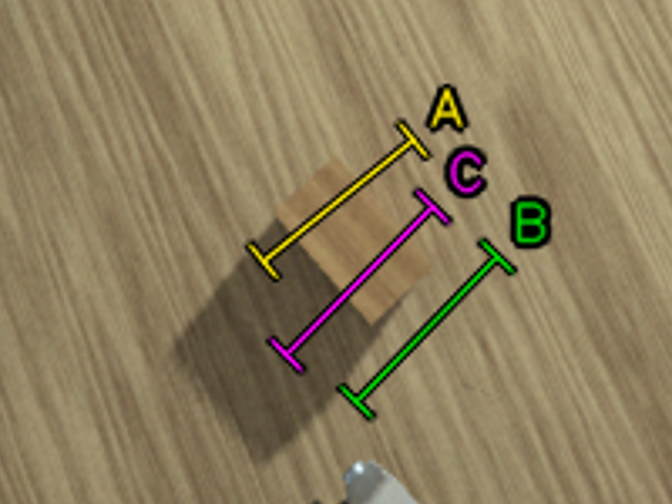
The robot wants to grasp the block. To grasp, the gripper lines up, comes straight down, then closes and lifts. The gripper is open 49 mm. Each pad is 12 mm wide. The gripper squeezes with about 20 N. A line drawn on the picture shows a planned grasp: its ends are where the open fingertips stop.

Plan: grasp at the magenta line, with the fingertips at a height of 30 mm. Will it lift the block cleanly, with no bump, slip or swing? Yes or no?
No
